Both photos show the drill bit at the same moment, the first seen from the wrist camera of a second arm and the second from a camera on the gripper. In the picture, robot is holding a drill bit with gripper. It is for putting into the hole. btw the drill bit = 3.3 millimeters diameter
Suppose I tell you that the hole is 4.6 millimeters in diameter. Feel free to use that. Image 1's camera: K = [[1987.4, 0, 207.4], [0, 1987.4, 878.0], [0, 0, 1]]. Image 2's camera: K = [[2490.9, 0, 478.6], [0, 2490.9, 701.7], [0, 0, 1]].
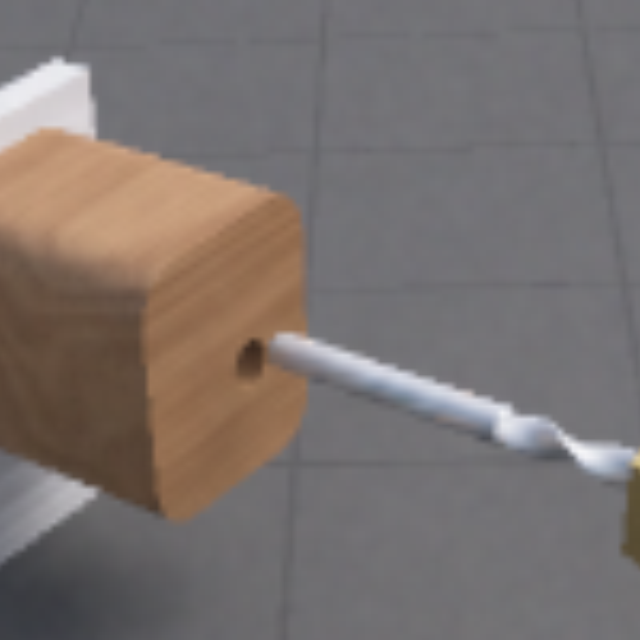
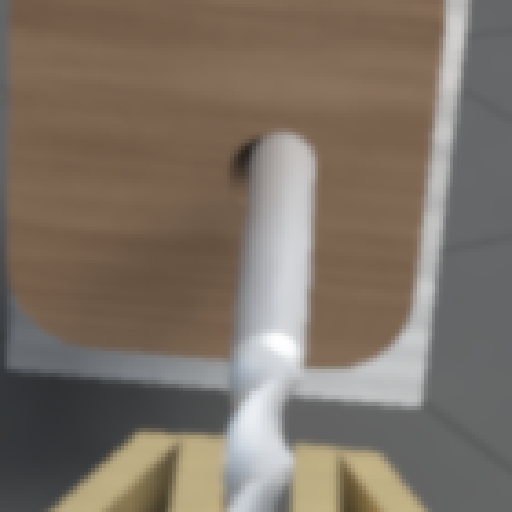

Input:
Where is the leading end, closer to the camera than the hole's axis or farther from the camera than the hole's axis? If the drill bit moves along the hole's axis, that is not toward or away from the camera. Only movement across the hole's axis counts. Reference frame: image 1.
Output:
Closer
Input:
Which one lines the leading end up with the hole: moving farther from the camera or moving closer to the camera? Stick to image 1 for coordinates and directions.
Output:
Farther
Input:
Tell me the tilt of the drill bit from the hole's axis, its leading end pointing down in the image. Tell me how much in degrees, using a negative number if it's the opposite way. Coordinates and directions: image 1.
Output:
0.0
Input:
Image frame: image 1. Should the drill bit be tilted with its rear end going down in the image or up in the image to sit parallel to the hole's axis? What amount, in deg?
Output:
0.0 degrees
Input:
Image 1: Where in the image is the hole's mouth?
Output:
(250, 363)
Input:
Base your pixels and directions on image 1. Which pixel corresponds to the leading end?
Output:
(277, 348)
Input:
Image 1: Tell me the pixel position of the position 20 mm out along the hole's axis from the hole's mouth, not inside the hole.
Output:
(429, 426)
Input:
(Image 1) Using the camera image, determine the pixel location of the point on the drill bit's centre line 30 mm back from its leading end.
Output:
(560, 446)
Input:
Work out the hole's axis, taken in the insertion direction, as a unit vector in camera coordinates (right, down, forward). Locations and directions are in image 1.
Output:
[-0.78, -0.40, 0.48]
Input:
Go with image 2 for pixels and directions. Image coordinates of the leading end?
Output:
(283, 160)
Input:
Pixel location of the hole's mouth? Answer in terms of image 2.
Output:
(270, 176)
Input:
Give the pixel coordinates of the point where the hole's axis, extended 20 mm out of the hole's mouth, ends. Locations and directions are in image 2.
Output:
(256, 339)
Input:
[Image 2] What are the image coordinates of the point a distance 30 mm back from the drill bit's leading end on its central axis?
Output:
(262, 427)
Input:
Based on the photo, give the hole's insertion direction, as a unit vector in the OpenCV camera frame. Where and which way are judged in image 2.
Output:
[-0.03, -0.57, 0.82]
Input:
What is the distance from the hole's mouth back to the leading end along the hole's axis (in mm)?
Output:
2.8 mm
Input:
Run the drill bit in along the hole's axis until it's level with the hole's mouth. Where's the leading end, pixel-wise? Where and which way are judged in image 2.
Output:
(284, 140)
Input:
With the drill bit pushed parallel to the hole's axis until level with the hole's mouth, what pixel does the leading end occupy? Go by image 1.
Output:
(253, 340)
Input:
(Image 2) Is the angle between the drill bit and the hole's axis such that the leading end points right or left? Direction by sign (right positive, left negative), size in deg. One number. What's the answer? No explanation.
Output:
0.0
